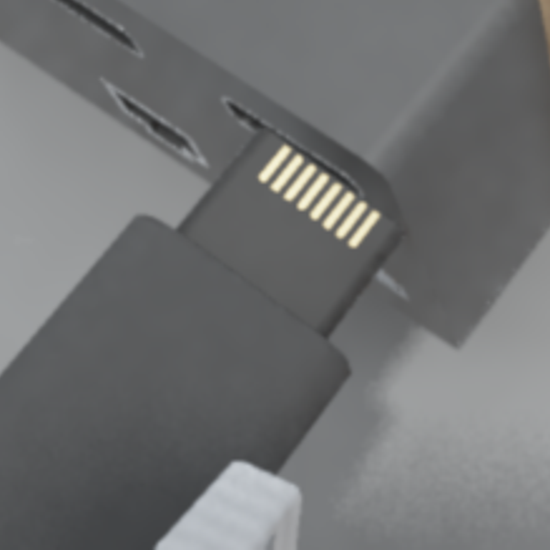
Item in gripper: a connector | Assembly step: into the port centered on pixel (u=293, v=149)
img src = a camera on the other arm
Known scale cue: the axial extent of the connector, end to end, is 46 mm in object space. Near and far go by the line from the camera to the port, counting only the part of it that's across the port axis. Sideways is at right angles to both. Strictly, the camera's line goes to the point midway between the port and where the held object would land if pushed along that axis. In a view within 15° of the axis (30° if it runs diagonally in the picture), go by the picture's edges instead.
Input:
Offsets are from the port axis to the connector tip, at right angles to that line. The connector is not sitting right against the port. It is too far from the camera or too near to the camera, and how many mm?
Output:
Too near to the camera, by 13 mm.
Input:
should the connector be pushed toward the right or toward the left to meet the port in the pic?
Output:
toward the left
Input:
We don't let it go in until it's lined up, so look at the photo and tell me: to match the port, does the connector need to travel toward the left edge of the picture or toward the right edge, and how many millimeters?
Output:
Toward the left edge, 5 mm
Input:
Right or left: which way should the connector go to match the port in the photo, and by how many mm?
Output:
Left, 5 mm
